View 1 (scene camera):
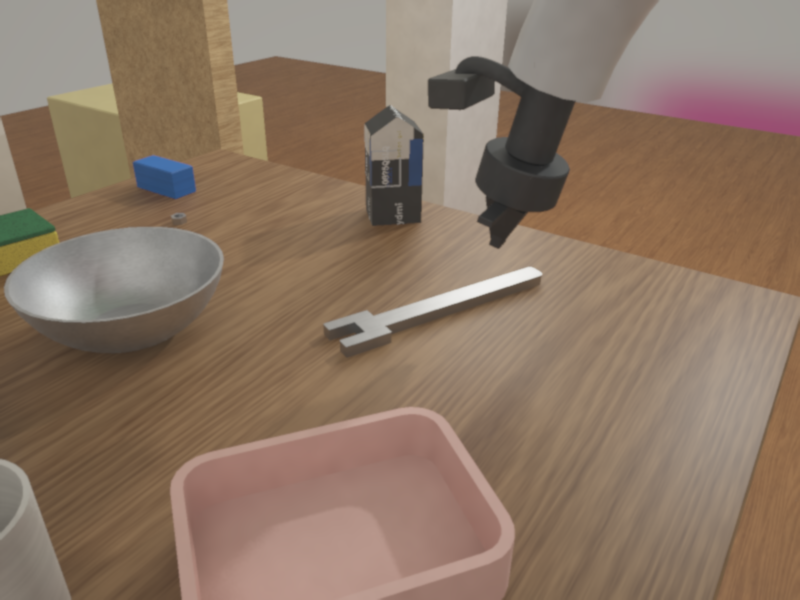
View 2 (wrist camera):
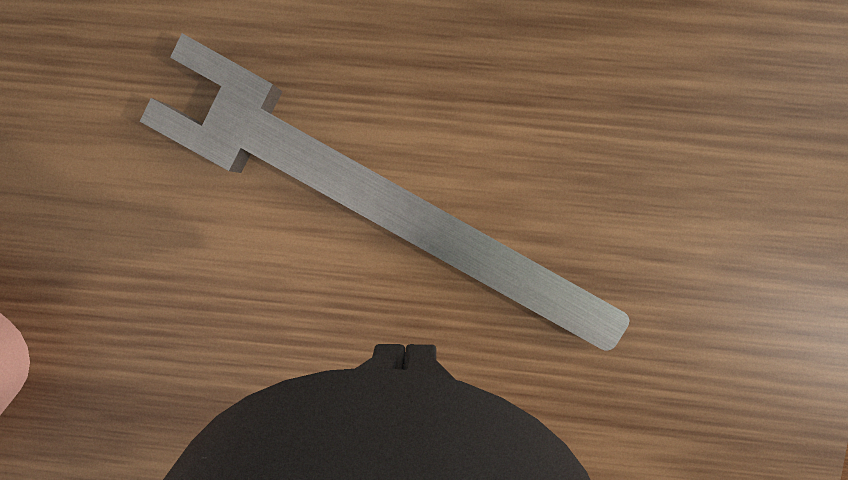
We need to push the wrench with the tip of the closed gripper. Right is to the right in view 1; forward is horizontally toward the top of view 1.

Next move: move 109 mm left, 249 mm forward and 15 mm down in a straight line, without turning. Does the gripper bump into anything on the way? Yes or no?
Yes
